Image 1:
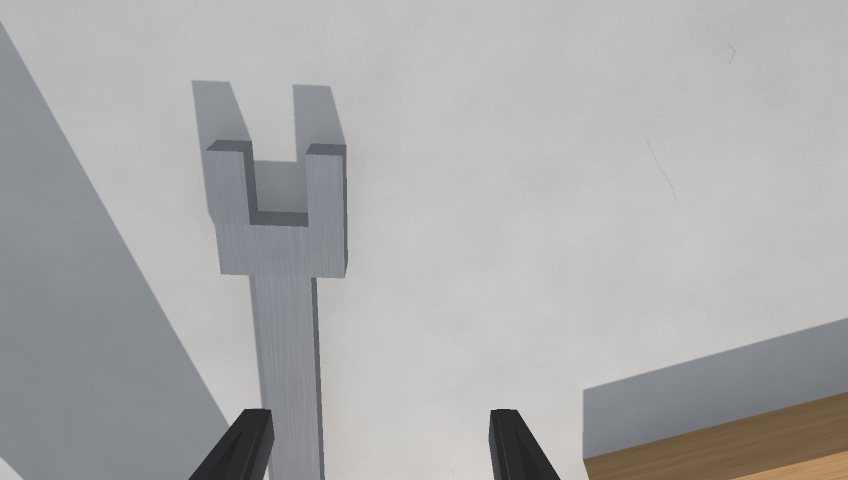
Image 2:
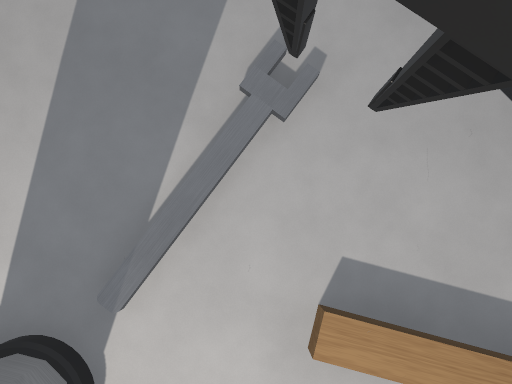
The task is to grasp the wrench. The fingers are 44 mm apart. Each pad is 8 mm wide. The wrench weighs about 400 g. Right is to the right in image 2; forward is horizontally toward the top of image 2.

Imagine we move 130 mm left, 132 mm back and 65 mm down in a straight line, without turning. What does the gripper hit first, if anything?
Nothing
